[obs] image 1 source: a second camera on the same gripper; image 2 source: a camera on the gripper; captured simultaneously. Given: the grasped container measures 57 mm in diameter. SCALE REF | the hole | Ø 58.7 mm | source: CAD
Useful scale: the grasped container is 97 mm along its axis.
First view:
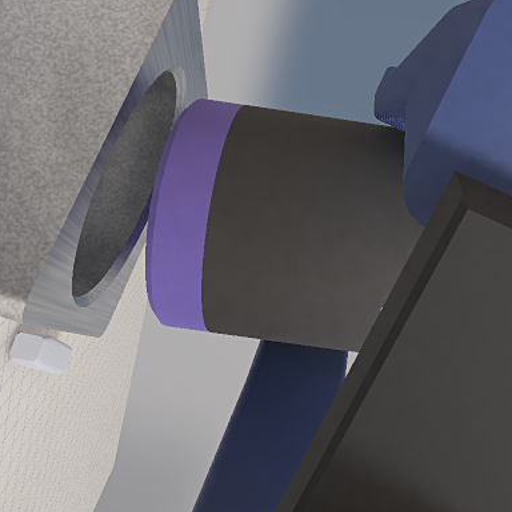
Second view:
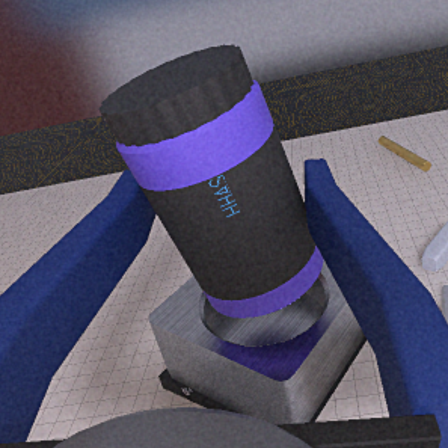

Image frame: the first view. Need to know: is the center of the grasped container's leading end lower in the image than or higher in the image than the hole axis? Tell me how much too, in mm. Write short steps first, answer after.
Leading end at (180, 210), hole at (135, 186)
Gap along the axis ≈ 11.9 mm
Pushed straight in, it lands at (134, 193)
Its miss has a component of 7.5 px toward the bottom of the picture
Scale that way ≈ 4.07 px/mm
Offset = 7.5 / 4.07 = 1.8 mm
Answer: lower, 1.8 mm
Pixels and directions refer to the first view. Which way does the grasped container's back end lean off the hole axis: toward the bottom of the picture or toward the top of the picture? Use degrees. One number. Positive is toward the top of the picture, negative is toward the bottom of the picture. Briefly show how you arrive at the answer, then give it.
Leading end at (180, 210)
50 mm back along its center line: (378, 238)
If it were straight, that would be at (366, 278)
The difference has a component of 41.2 px toward the top of the picture
At about 3.91 px/mm, that's 41.2 / 3.91 = 10.5 mm
Its back end leans asin(10.5 / 50) = 12° that way, so its leading end points toward the bottom of the picture
Answer: +12
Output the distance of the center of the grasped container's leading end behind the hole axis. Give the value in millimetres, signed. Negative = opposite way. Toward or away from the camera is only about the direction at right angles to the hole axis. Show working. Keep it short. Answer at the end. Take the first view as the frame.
The first view: leading end at (180, 210), hole at (135, 186)
The second view: leading end at (266, 274), hole at (263, 296)
Let g be the gap along the axis, d the offset away from the first view's camera, and s the offset downward in the first view
s ≈ 1.9 mm
In the first view it looks 12.1 mm out along the axis: 0.98 g + 0.22 d = 12.1
In the second view it looks 2.7 mm across the axis (right is positive): 0.52 d + 0.85 s = 2.7
Solving: g = 11.9 mm, d = 2.1 mm
Answer: +2.1
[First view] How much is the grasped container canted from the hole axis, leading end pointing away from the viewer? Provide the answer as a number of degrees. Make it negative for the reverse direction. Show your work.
If it were straight, the grasped container would be seen about 81° from end-on
It's seen about 76° from end-on
Its back end leans 81 - 76 = 5° toward the viewer, so its leading end points away from the viewer
Answer: +5
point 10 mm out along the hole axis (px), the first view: (174, 200)
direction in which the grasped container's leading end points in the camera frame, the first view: [-0.99, -0.14, -0.04]
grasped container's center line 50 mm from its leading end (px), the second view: (223, 186)
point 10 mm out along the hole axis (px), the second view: (261, 280)
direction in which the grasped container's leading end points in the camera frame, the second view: [0.32, 0.77, 0.56]
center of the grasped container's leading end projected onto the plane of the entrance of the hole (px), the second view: (269, 293)
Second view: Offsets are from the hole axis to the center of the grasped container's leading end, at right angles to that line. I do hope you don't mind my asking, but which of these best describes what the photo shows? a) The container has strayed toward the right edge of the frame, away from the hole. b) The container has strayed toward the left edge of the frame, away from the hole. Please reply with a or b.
a
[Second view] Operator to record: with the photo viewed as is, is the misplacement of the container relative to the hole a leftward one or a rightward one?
Rightward
